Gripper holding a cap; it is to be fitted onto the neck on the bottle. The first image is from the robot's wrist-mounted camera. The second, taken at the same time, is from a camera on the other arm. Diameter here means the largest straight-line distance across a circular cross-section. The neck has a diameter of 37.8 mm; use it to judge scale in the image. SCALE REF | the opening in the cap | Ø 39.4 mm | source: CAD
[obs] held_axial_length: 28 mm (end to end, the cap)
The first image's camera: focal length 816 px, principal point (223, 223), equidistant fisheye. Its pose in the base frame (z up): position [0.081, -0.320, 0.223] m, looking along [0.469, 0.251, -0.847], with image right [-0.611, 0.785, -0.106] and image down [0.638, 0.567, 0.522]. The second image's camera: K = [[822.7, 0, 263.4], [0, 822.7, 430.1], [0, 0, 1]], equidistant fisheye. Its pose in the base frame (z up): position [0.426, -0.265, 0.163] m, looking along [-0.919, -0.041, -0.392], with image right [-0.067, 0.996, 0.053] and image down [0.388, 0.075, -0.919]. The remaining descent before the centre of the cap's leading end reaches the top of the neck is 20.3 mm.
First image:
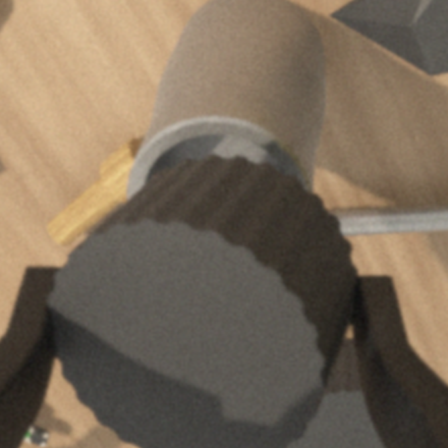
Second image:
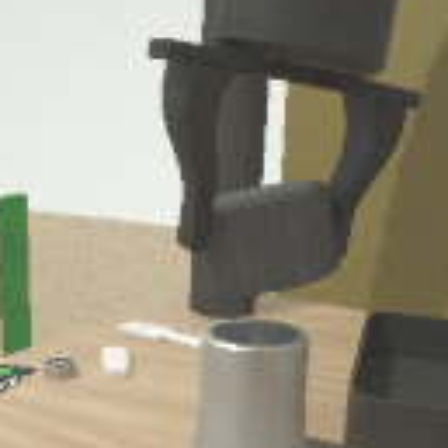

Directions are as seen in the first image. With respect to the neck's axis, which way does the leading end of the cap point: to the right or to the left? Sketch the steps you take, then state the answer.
Leading end at (234, 273)
20 mm back along its center line: (195, 330)
If it were straight, that would be at (222, 345)
The difference has a component of 29.0 px to the left
At about 6.29 px/mm, that's 29.0 / 6.29 = 4.6 mm
Its back end leans asin(4.6 / 20) = 13° that way, so its leading end points to the right
So: Right
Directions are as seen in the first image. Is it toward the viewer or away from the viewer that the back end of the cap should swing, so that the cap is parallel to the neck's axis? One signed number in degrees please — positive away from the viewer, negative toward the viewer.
4
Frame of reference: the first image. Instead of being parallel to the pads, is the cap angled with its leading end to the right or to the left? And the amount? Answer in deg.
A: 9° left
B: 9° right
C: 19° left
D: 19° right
D
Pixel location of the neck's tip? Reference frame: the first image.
(218, 204)
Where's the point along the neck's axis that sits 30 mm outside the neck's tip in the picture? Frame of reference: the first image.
(198, 293)
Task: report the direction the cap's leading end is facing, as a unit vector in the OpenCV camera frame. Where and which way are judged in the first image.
[0.32, -0.40, 0.86]
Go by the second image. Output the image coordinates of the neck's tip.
(255, 332)
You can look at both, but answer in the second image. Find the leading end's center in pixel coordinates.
(274, 275)
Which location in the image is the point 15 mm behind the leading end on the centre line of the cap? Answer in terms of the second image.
(266, 232)
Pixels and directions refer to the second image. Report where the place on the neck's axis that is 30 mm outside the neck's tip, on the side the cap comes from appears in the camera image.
(259, 246)
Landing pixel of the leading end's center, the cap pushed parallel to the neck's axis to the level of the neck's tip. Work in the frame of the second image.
(271, 332)
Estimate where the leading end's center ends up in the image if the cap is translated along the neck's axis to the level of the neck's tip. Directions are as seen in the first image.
(244, 215)
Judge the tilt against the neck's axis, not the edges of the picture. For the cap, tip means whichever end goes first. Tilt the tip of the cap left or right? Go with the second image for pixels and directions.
Left
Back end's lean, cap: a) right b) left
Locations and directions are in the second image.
b
